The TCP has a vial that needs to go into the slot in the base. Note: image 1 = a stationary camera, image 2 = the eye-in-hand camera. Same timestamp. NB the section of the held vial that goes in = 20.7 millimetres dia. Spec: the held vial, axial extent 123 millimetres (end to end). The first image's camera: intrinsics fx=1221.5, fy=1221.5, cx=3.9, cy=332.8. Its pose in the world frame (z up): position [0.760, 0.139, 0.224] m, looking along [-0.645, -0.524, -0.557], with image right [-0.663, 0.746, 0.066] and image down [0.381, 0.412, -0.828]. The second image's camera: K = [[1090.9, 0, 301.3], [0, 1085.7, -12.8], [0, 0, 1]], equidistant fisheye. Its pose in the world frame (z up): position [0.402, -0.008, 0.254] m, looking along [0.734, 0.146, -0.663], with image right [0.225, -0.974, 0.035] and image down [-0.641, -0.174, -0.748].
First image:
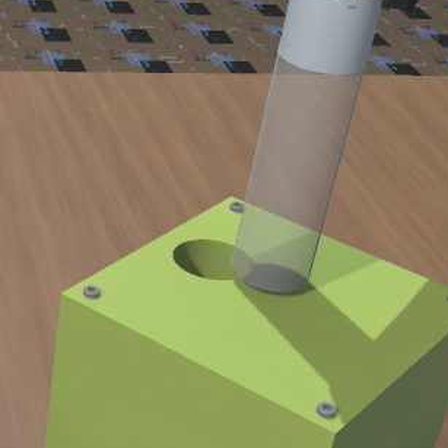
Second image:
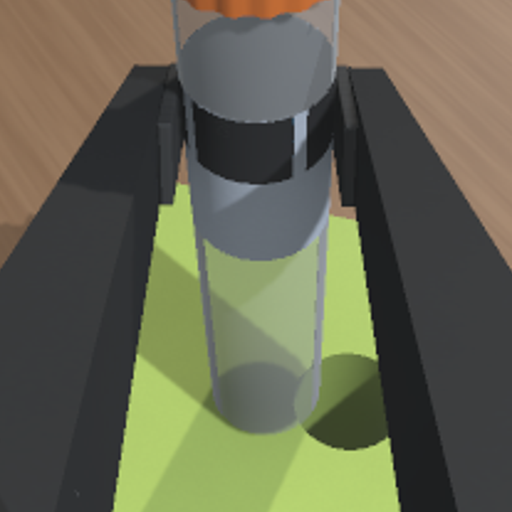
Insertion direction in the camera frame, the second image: [-0.03, 0.75, 0.66]
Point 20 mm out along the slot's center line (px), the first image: [224, 193]

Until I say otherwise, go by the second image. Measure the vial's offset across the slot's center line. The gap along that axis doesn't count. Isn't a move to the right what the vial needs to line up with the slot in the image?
Yes
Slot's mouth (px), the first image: [212, 259]
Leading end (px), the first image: [269, 273]

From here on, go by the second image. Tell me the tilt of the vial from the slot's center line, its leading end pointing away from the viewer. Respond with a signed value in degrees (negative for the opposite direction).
-0.1

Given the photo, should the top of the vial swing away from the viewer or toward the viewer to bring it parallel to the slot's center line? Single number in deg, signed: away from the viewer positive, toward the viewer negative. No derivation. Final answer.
-0.1
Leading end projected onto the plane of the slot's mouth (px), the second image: [265, 393]
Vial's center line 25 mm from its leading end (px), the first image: [289, 190]
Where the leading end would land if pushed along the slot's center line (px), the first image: [267, 279]
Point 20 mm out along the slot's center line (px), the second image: [356, 352]
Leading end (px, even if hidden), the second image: [266, 390]
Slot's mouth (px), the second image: [349, 400]

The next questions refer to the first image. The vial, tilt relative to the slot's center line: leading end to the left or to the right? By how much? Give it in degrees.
1.2° left

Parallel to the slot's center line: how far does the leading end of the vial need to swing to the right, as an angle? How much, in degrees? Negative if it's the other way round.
1.2

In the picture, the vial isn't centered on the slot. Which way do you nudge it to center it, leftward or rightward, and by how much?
Leftward, 15.4 mm

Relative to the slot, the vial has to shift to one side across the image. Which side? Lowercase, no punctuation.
left
